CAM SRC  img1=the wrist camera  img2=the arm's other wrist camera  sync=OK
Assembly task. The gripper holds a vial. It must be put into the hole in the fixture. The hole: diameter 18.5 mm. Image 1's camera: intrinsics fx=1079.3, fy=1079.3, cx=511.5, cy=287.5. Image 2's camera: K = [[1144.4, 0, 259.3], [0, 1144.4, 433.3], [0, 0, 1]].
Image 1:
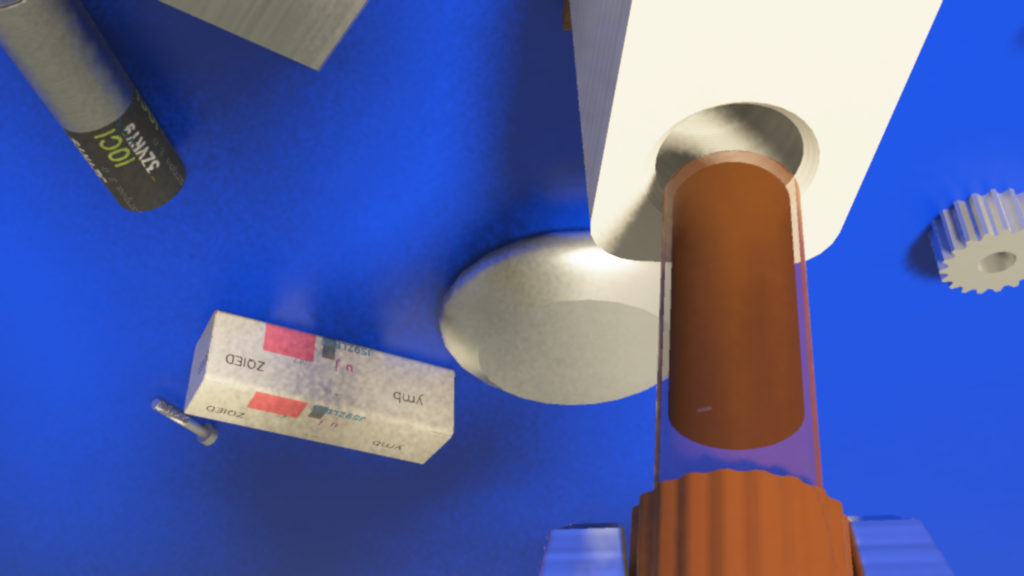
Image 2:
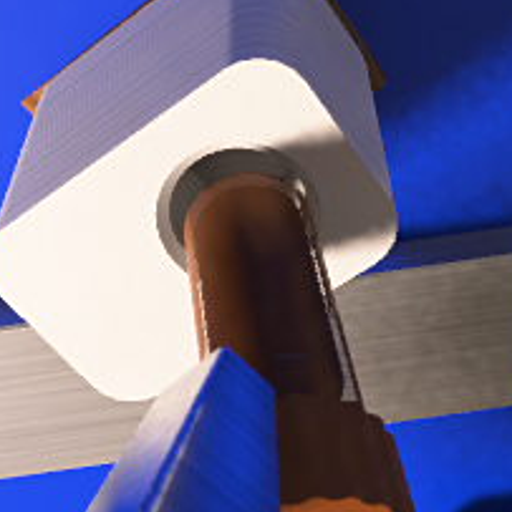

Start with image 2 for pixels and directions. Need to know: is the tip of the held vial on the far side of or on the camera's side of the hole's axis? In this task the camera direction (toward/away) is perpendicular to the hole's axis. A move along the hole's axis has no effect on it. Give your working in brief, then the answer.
Image 2: tip at (247, 225), hole at (238, 219)
Image 1: tip at (730, 194), hole at (730, 169)
Let g be the gap along the axis, d the offset away from image 2's camera, and s the offset to the right in image 2
s ≈ 1.2 mm
In image 2 it looks 0.8 mm out along the axis: 0.48 g + 0.88 d - 0.01 s = 0.8
In image 1 it looks 2.9 mm out along the axis: 0.71 g - 0.61 d + 0.37 s = 2.9
Solving: g = 2.9 mm, d = -0.7 mm
Final answer: camera's side

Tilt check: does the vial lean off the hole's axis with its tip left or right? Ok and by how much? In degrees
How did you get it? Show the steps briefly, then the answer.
Tip at (247, 225)
30 mm back along its center line: (277, 377)
If it were straight, that would be at (247, 361)
The difference has a component of 30.4 px right
At about 9.19 px/mm, that's 30.4 / 9.19 = 3.3 mm
Its tail end leans asin(3.3 / 30) = 6° that way, so its tip points left
Final answer: left, 6°

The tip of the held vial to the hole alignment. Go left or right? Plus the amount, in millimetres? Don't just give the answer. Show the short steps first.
Tip at (247, 225), hole at (238, 219)
Gap along the axis ≈ 2.9 mm
Pushed straight in, it lands at (248, 214)
Its miss has a component of 9.1 px right
Scale that way ≈ 7.66 px/mm
Offset = 9.1 / 7.66 = 1.2 mm
Final answer: left, 1.2 mm

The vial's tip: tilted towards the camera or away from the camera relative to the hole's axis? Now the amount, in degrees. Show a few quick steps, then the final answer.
If it were straight, the vial would be seen about 29° from end-on
It's seen about 34° from end-on
Its tail end leans 34 - 29 = 5° away from the camera, so its tip points towards the camera
Final answer: towards, 5°
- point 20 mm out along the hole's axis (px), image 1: (757, 292)
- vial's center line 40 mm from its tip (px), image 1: (736, 481)
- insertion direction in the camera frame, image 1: [-0.02, -0.76, 0.65]
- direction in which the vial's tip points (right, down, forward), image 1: [0.11, -0.78, 0.62]
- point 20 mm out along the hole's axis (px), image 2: (237, 302)
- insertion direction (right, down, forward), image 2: [-0.01, -0.63, 0.78]
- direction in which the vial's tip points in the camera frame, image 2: [-0.12, -0.69, 0.72]
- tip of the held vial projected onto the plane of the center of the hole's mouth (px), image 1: (727, 177)
